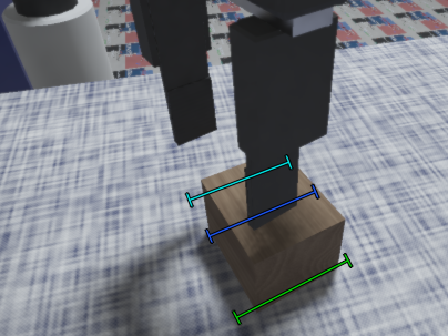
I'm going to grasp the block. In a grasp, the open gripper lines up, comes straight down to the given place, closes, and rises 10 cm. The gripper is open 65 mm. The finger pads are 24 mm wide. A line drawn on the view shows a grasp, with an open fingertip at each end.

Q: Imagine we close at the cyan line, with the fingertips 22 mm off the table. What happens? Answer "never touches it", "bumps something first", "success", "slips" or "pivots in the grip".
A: success
